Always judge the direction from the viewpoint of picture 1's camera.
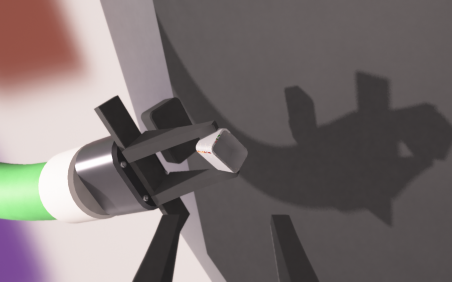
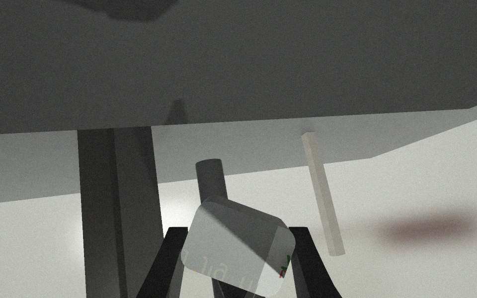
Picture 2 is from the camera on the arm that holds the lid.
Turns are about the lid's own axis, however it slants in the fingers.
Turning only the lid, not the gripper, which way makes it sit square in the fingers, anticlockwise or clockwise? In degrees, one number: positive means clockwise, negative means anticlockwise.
20

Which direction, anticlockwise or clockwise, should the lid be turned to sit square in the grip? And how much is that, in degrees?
20 degrees clockwise
